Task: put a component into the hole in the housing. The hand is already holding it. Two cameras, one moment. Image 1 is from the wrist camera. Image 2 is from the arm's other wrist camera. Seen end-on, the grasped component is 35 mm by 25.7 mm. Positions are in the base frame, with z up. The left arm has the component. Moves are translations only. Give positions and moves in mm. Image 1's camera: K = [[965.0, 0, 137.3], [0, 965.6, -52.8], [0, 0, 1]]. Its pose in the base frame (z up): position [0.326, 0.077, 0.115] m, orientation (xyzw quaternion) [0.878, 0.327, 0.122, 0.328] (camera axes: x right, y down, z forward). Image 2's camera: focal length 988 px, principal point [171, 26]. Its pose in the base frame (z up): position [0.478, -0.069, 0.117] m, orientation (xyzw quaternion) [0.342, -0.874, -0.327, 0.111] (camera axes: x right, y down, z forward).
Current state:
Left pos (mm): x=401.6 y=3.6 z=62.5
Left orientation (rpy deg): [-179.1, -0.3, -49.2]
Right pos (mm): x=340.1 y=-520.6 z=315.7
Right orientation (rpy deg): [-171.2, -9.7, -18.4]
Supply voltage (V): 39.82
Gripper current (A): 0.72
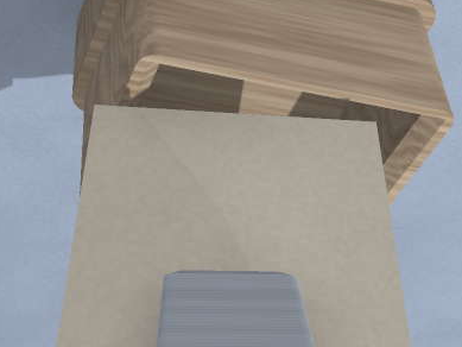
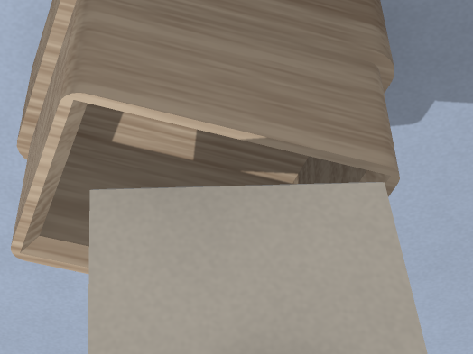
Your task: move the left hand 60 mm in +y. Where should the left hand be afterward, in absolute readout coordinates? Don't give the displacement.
x=401.6 y=63.6 z=62.5

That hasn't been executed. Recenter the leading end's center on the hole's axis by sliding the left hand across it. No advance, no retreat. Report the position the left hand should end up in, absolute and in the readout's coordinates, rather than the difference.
x=405.8 y=5.6 z=62.5
